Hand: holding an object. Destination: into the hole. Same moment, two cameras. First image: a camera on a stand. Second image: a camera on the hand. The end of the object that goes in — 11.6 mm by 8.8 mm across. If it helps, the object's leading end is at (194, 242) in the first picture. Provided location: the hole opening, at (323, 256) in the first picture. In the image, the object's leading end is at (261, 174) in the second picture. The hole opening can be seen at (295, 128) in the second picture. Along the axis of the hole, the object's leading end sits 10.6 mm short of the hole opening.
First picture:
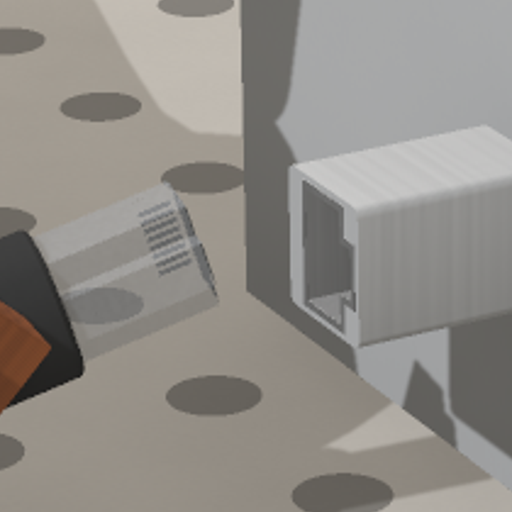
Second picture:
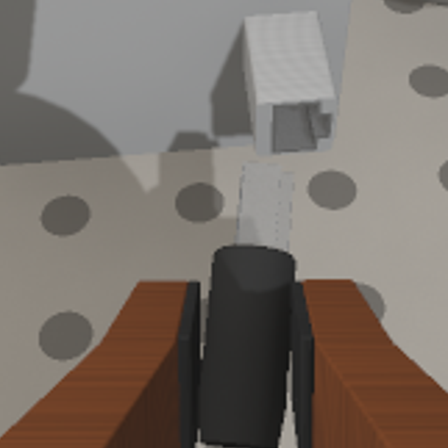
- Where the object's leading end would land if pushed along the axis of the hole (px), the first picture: (289, 222)
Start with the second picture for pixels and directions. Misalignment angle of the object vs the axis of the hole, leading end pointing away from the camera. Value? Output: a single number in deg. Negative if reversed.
-15.7
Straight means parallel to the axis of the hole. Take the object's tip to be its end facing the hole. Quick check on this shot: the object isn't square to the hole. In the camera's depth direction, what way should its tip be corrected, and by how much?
Away from the camera, 15.7°
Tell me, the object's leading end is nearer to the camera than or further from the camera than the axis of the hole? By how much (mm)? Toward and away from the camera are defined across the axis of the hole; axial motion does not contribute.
Nearer, 2 mm
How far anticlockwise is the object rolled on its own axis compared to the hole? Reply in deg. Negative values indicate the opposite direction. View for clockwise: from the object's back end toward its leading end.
0.0
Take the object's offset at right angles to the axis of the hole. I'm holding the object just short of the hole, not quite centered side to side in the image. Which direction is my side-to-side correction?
Rightward.
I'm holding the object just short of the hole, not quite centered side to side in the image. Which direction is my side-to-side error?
Leftward.
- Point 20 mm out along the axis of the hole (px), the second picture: (311, 218)
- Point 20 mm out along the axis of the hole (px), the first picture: (141, 295)
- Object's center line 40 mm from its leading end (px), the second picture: (241, 408)
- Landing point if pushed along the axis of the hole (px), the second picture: (255, 127)
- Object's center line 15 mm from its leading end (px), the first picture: (55, 301)
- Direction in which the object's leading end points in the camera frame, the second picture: [0.10, -0.94, 0.34]
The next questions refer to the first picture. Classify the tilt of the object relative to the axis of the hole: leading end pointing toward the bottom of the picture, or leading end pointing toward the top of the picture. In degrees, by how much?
Up, 10.6 degrees
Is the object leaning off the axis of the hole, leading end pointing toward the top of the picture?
Yes
